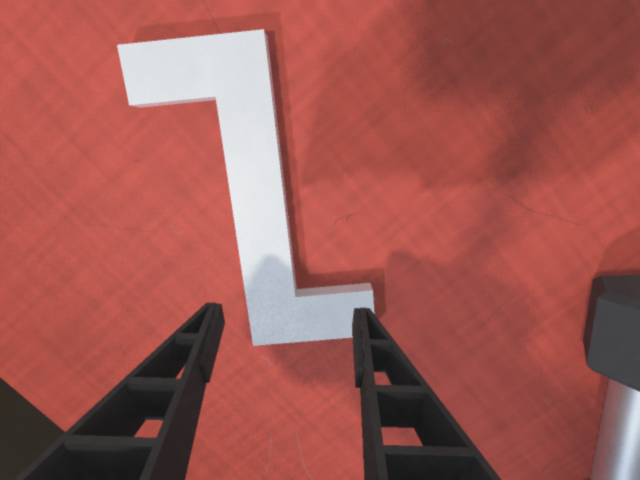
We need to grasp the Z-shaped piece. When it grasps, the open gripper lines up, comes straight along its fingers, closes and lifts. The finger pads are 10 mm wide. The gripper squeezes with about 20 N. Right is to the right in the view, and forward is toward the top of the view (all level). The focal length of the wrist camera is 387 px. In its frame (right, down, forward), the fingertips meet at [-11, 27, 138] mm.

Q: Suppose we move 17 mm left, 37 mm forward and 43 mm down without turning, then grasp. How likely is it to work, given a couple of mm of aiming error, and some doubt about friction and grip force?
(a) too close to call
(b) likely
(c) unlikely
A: a
